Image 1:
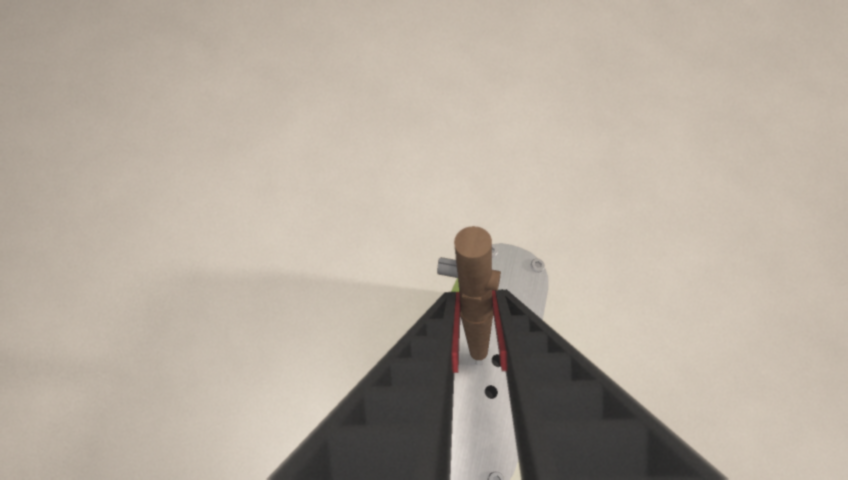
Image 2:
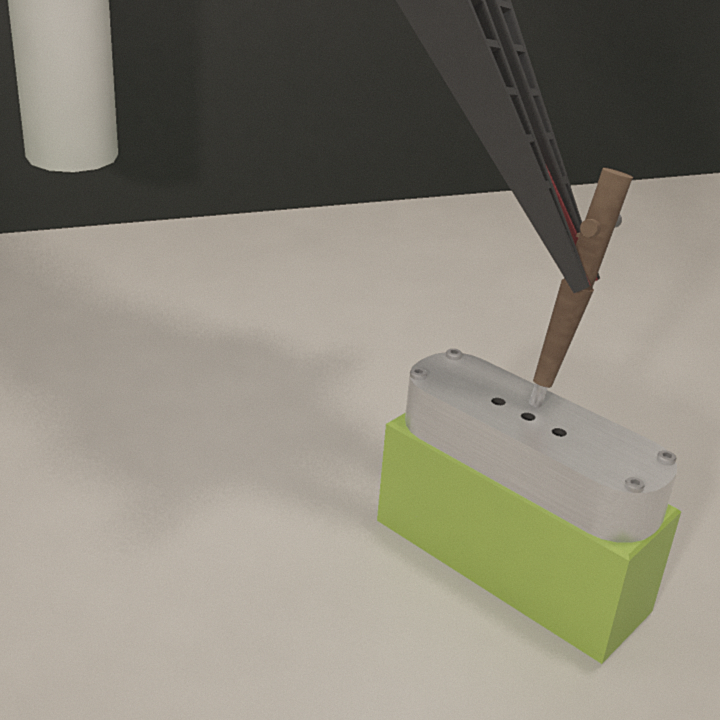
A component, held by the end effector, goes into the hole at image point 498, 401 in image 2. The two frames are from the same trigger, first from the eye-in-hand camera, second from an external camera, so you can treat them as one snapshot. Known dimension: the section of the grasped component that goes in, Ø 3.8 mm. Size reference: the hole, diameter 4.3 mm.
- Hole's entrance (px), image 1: (491, 392)
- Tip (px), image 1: (479, 360)
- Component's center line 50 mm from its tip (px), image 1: (475, 285)
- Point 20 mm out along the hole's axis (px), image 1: (507, 376)
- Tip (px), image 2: (534, 404)
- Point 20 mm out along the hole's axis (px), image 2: (507, 342)
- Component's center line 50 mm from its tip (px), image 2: (592, 242)
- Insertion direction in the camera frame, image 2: [-0.06, 0.86, 0.51]
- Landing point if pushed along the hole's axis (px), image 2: (534, 406)
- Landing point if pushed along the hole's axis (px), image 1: (478, 360)
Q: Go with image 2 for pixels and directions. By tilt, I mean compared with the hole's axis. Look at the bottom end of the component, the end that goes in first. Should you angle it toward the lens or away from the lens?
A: away
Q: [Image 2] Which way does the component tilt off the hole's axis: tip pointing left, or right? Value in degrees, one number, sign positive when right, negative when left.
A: -9
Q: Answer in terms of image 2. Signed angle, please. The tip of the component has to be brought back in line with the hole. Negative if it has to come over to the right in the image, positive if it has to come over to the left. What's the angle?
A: -9°
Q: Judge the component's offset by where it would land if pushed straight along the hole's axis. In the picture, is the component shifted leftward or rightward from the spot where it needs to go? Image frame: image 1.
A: It's shifted leftward.
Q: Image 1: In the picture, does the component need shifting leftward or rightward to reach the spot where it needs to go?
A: It needs shifting rightward.
